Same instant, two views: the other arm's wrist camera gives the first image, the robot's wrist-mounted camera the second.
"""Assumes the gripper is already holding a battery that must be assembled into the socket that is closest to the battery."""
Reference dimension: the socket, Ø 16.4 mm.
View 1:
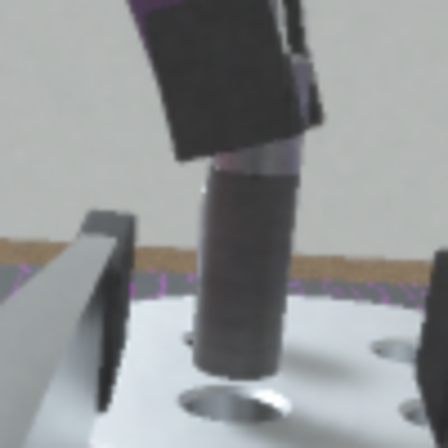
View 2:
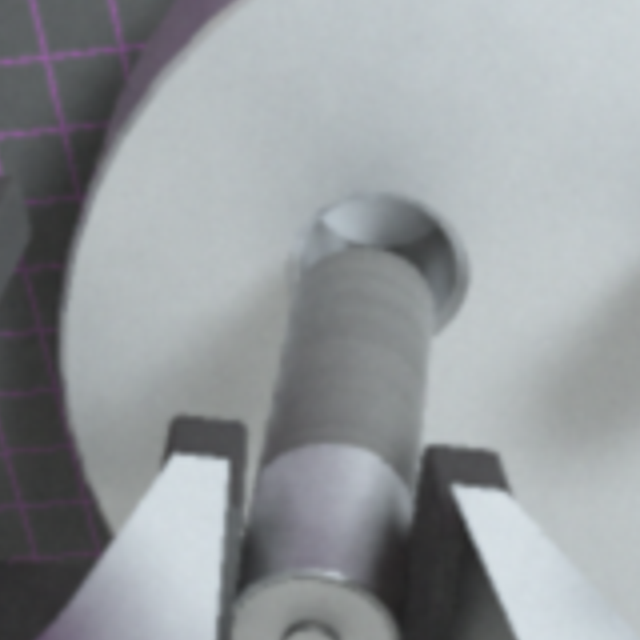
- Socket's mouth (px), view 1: (233, 403)
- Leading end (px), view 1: (235, 366)
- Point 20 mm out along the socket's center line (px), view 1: (242, 285)
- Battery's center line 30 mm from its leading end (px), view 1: (252, 184)
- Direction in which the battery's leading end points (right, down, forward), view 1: [-0.09, 0.95, 0.30]
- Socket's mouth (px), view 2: (377, 275)
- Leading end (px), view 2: (363, 308)
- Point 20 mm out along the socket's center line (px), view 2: (371, 381)
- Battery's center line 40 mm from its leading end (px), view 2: (323, 562)
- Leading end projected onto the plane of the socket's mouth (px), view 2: (365, 274)
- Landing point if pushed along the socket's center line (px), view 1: (232, 405)
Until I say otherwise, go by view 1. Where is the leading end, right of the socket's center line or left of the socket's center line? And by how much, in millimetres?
Left, 0.1 mm
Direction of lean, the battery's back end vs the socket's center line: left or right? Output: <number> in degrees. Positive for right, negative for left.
1
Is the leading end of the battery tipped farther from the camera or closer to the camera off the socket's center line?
Farther
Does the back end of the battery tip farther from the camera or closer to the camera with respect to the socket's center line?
Closer
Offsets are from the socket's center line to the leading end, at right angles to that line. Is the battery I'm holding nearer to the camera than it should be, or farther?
It's nearer than it should be.
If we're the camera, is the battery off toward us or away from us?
toward us
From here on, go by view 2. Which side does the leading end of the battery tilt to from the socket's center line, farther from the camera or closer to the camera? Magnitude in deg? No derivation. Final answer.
Closer, 2°
